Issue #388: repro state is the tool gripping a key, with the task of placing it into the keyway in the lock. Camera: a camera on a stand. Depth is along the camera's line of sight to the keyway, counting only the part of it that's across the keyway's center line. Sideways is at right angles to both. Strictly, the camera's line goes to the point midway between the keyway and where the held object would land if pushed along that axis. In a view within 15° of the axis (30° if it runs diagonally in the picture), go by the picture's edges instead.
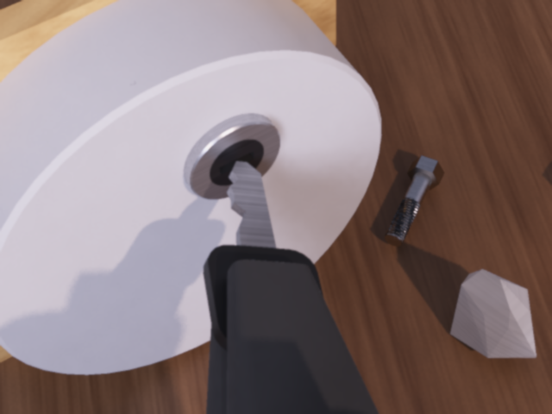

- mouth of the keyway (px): (236, 162)
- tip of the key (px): (239, 165)
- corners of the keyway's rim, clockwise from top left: (219, 167), (253, 150), (254, 158), (220, 174)
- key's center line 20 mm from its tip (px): (253, 235)
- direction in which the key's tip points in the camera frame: [-0.17, -0.80, 0.58]
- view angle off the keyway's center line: 56°
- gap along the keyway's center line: 1.7 mm
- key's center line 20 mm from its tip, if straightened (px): (284, 225)
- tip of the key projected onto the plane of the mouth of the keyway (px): (236, 160)
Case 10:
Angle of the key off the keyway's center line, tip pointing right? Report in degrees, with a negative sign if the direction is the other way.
20
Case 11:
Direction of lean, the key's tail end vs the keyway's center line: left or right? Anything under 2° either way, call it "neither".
left
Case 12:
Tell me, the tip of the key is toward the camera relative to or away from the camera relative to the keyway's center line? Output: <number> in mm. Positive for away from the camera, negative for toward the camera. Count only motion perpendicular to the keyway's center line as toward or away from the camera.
-1.0
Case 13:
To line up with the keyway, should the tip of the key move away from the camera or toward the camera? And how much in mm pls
away, 1.0 mm
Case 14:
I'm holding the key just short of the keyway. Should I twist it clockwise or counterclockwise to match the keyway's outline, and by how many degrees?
Counterclockwise, 24 degrees.
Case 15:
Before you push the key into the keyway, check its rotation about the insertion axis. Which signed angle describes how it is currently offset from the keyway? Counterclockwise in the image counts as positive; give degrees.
-24°
